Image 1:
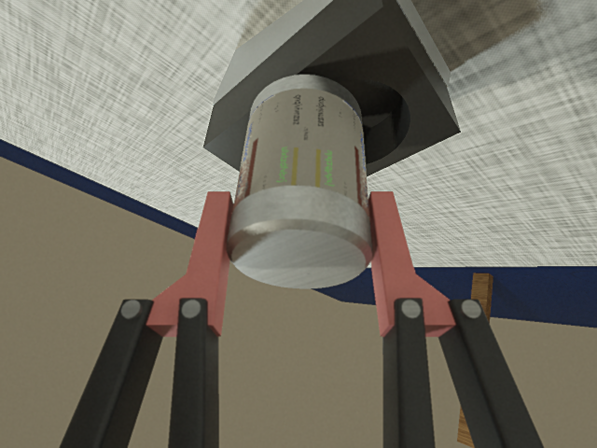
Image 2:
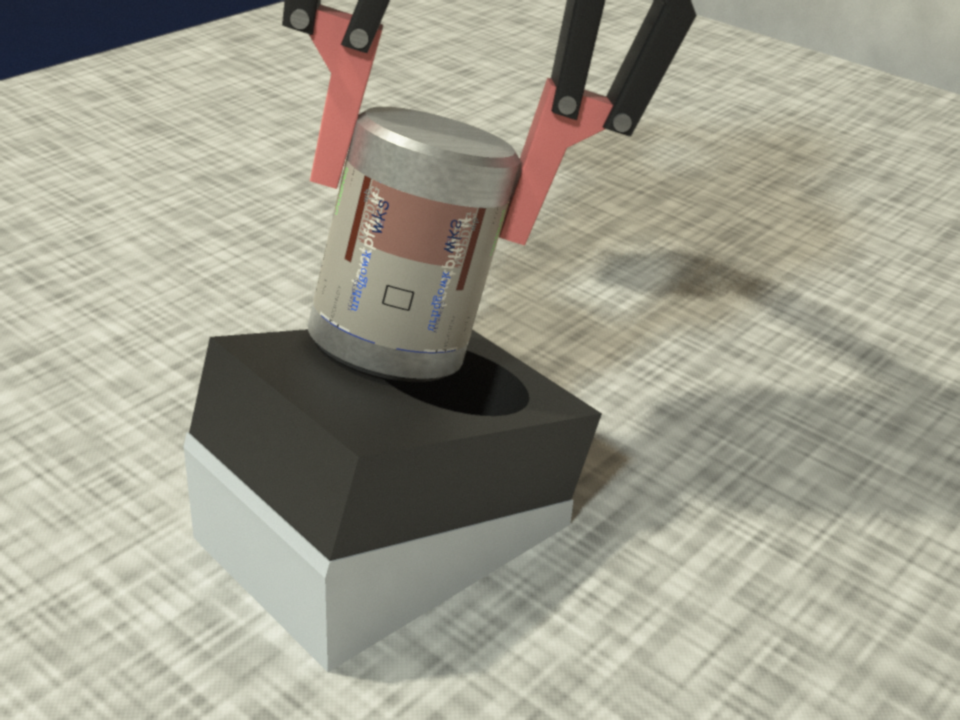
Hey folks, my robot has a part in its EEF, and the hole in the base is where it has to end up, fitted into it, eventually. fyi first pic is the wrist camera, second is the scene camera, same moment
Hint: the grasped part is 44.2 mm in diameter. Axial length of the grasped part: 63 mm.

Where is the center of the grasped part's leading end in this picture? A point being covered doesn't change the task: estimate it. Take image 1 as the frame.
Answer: [305, 121]
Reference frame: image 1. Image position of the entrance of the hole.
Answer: [352, 129]
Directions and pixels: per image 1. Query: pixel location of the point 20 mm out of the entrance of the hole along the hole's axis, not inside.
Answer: [354, 165]
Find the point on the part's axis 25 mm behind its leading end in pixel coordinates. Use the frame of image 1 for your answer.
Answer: [303, 168]
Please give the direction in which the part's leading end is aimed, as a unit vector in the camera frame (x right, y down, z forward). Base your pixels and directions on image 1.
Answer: [0.05, -0.85, 0.53]
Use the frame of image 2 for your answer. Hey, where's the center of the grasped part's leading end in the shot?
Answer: [384, 348]
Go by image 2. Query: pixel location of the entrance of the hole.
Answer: [449, 375]
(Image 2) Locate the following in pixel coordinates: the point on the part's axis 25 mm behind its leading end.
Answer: [405, 265]
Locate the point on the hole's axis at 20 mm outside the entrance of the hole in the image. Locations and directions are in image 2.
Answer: [469, 310]
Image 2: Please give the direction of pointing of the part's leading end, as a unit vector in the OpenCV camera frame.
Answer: [-0.26, 0.89, 0.36]
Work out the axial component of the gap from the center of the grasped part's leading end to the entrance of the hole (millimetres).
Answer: 1.4
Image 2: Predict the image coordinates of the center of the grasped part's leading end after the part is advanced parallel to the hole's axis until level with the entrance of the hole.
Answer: [382, 352]
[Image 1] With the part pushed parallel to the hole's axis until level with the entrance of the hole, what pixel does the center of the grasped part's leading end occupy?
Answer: [305, 118]
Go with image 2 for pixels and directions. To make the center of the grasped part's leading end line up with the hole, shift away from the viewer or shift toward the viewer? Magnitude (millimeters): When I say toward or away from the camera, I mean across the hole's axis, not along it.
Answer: 2.6 mm toward
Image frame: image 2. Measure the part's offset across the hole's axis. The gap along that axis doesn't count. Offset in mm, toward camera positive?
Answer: -2.6 mm
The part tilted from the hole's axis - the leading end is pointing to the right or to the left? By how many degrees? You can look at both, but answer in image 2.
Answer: 1° right
